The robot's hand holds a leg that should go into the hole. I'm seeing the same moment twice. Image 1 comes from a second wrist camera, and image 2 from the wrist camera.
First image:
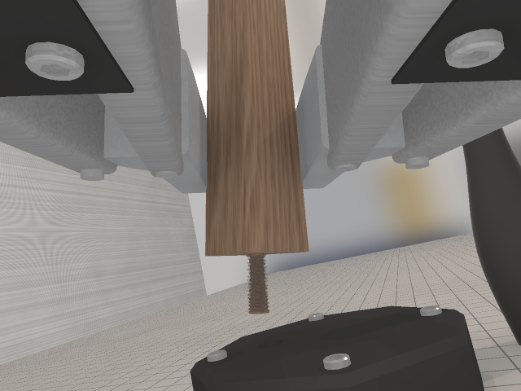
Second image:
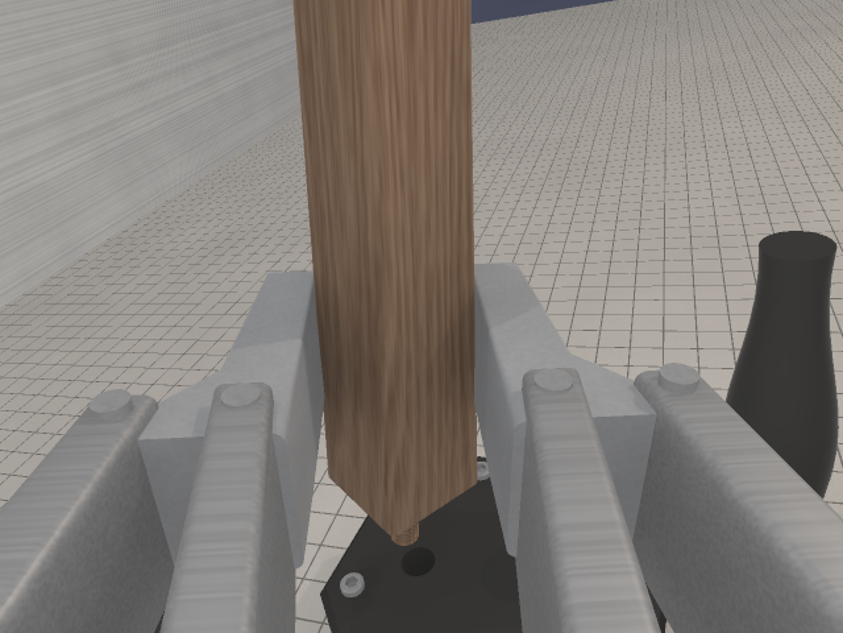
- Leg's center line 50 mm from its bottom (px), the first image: [251, 136]
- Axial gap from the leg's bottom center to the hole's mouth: 8.6 mm
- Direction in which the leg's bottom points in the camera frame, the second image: [0.03, 0.87, 0.49]
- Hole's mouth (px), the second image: [418, 561]
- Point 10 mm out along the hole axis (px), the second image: [409, 529]
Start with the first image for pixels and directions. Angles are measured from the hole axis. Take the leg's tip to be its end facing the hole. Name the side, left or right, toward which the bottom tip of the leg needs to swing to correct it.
right
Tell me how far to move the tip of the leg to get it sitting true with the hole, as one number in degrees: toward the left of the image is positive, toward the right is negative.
-9°
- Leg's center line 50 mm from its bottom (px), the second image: [395, 325]
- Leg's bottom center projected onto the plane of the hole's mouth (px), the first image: [265, 345]
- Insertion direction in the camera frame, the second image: [0.19, 0.85, 0.49]
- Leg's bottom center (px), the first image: [258, 312]
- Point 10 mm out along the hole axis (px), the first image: [262, 306]
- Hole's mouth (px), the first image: [269, 344]
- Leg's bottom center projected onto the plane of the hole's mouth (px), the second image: [412, 563]
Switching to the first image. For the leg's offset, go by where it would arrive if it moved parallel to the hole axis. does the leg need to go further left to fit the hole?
no
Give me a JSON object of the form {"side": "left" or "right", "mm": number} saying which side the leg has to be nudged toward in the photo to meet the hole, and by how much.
{"side": "right", "mm": 1.2}
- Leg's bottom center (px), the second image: [404, 535]
